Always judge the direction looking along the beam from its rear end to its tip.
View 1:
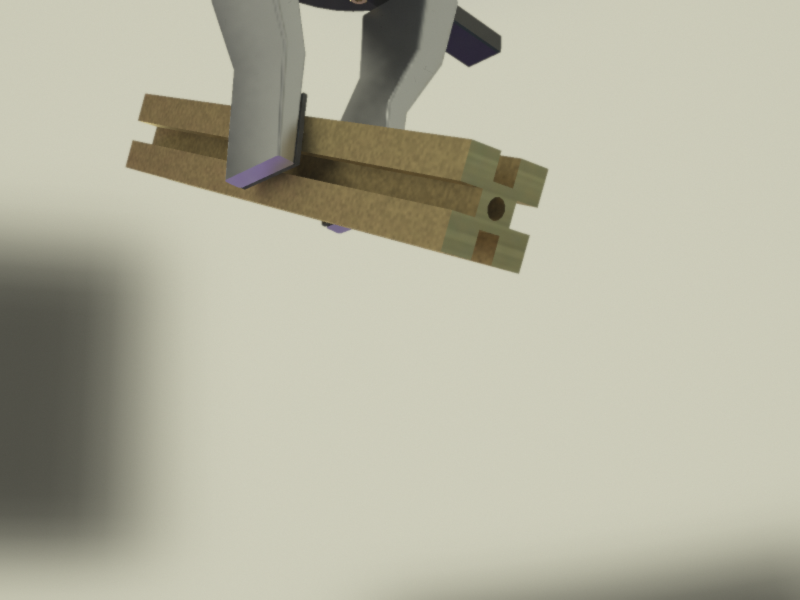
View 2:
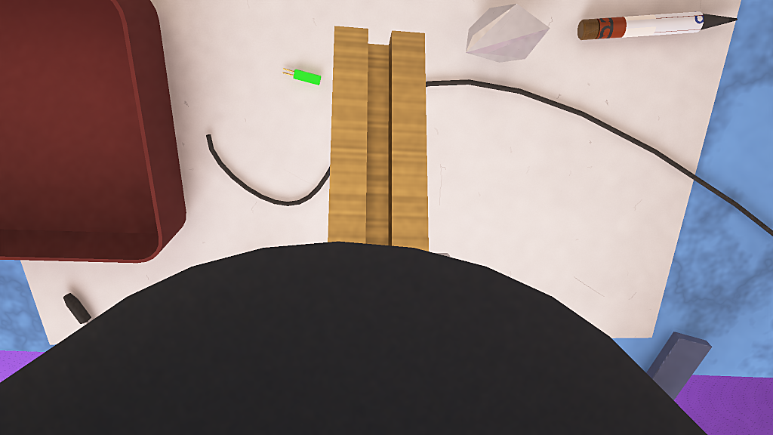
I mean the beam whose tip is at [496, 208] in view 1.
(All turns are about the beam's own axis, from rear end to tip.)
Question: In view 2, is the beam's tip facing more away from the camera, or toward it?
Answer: away
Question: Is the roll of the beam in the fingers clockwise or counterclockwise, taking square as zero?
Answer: clockwise
